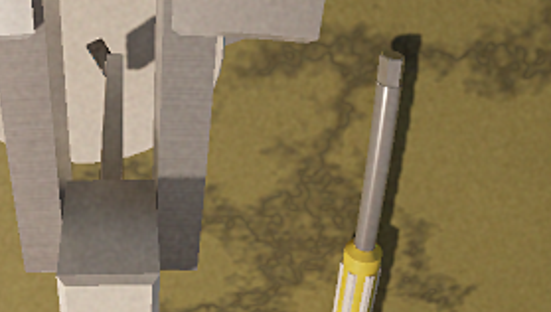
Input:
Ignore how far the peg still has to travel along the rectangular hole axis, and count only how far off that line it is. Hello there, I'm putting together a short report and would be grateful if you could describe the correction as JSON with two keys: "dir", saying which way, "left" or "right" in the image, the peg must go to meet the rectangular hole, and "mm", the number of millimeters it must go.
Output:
{"dir": "left", "mm": 3}

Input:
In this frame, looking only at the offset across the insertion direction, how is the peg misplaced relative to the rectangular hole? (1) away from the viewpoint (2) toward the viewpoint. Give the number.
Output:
1

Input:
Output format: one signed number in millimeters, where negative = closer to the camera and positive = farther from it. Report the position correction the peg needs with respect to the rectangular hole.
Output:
-1

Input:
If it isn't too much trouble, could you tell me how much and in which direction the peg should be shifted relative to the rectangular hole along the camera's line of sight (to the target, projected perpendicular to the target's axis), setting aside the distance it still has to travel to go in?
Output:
1 mm toward the camera

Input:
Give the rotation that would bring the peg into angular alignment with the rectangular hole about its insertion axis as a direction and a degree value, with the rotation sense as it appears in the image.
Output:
anticlockwise 27 deg

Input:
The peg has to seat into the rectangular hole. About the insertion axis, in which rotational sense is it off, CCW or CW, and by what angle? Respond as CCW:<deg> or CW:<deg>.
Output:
CW:27
